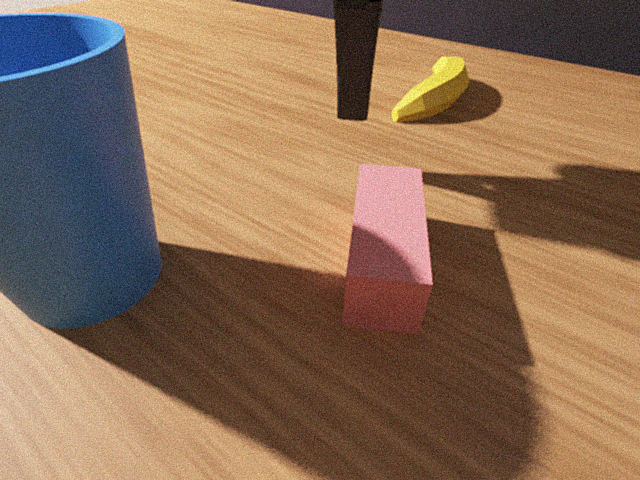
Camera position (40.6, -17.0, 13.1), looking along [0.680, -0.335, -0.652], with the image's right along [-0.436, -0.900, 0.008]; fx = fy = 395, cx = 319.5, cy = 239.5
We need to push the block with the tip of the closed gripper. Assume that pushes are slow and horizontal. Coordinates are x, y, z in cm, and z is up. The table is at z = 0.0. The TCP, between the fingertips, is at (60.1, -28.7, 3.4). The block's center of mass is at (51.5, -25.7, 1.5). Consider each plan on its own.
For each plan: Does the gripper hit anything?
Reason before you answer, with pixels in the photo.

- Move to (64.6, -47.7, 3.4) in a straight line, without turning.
Path of the gripper's tip: (352, 116) to (524, 56)
Height above the table: 3.4 cm to 3.4 cm
Nothing is in the way.
Answer: No.

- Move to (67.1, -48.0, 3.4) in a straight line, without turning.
Path of the gripper's tip: (352, 116) to (504, 48)
Height above the table: 3.4 cm to 3.4 cm
Nothing is in the way.
Answer: No.

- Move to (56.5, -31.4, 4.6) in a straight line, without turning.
Path of the gripper's tip: (352, 116) to (430, 110)
Height above the table: 3.4 cm to 4.6 cm
Nothing is in the way.
Answer: No.
